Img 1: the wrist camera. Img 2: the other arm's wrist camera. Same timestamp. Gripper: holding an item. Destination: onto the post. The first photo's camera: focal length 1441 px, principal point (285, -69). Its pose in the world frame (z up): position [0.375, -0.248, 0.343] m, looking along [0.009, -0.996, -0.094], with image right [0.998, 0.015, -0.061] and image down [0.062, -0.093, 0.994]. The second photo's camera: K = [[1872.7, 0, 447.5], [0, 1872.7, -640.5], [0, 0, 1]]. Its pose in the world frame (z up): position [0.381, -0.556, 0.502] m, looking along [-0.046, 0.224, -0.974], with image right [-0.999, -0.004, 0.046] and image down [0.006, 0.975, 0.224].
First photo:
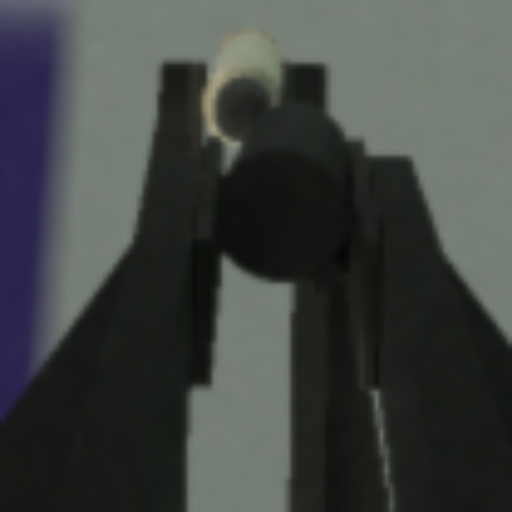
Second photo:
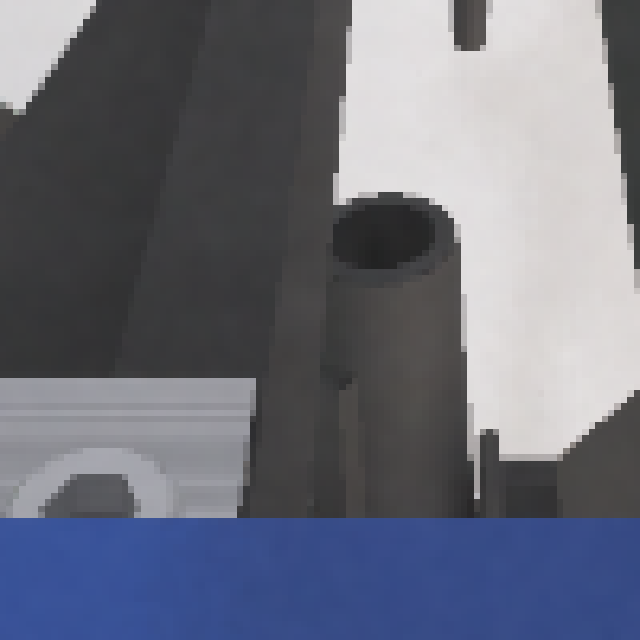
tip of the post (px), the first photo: (239, 124)
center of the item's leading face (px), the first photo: (295, 153)
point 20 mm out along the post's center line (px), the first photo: (235, 144)
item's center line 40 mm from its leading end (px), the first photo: (281, 211)
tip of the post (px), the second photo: (469, 45)
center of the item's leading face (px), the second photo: (381, 235)
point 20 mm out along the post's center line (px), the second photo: (469, 251)
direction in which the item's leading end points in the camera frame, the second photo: [-0.06, -0.99, -0.13]
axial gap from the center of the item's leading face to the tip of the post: 17.4 mm
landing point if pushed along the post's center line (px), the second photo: (380, 53)
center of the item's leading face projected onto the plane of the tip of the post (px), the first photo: (293, 135)
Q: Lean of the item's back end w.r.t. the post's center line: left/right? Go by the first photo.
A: left
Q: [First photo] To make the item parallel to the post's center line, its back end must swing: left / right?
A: right
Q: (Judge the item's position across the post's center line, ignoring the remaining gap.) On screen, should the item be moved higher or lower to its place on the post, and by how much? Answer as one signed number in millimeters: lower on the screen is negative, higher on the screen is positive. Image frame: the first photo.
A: +1.6 mm
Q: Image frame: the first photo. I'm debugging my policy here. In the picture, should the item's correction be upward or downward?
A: Upward
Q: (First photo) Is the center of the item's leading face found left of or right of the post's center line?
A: right
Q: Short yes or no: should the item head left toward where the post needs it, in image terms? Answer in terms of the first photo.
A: Yes
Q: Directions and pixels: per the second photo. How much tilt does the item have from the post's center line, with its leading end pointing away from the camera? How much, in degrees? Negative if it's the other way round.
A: 0
